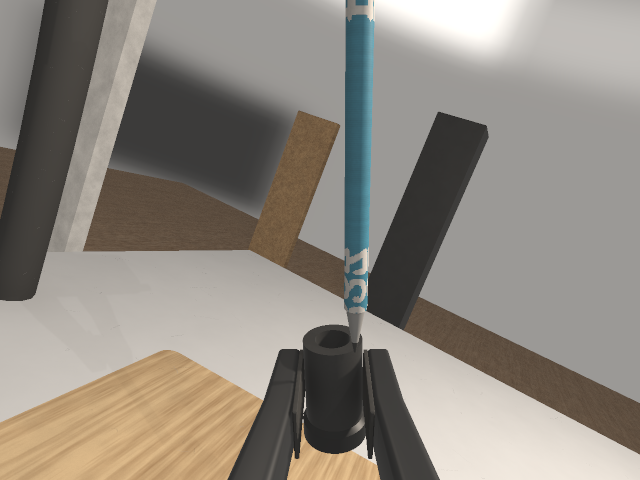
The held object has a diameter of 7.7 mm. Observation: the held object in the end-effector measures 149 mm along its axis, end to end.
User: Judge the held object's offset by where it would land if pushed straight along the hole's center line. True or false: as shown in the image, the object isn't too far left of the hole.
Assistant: True

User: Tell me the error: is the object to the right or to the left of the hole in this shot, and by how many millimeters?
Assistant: To the right, 8.1 millimeters

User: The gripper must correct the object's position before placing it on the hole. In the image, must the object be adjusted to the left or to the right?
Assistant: To the left

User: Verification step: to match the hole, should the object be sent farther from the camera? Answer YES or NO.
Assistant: YES

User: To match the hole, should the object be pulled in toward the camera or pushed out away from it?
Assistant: Pushed out

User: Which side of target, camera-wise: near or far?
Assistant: Near.

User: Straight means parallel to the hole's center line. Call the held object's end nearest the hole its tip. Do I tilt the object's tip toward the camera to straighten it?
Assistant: Yes.

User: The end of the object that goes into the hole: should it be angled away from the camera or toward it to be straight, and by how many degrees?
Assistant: Toward the camera, 2°

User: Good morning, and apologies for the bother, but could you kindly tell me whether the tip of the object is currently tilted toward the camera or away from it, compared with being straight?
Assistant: Away
